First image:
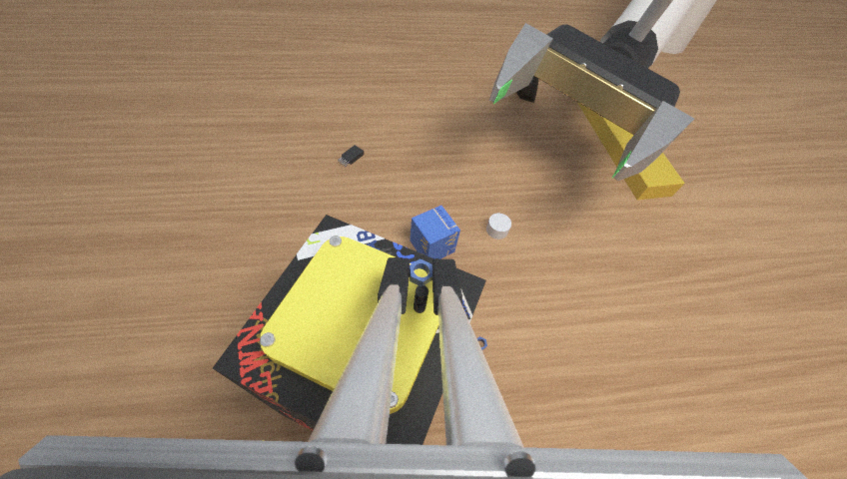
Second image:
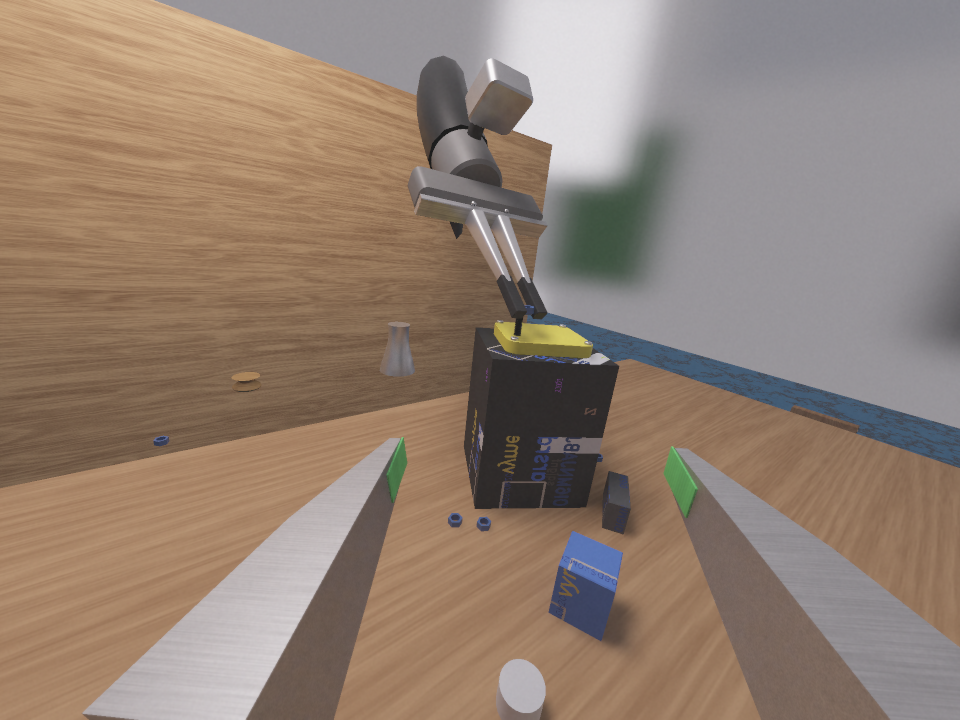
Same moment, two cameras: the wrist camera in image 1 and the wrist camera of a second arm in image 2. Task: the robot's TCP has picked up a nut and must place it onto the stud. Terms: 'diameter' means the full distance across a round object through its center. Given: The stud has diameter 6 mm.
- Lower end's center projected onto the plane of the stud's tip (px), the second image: (526, 314)
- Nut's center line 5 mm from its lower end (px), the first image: (421, 270)
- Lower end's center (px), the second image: (526, 313)
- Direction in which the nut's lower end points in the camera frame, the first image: [-0.15, 0.54, 0.83]
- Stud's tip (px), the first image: (422, 290)

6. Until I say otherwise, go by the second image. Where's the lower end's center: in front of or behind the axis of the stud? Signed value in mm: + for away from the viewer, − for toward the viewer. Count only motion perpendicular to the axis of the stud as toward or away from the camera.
-5

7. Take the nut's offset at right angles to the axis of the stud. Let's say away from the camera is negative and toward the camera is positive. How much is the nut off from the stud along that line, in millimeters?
+5 mm
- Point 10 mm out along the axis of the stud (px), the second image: (522, 299)
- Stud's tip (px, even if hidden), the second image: (520, 312)
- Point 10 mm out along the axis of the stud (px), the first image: (423, 280)
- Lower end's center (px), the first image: (419, 275)
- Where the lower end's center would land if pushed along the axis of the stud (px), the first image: (419, 276)

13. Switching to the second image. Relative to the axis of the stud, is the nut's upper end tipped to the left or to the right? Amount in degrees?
Left, 4°
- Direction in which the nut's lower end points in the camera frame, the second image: [-0.03, 0.94, 0.35]
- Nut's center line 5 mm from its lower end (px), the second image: (527, 306)
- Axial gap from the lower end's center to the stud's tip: 1 mm

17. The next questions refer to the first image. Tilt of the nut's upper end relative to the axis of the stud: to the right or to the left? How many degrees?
Right, 5°
